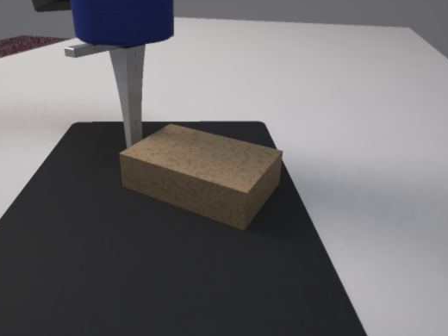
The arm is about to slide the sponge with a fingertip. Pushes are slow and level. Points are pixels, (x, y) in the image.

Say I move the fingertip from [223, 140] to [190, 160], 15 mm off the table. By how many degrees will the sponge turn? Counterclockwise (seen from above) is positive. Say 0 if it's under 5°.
18
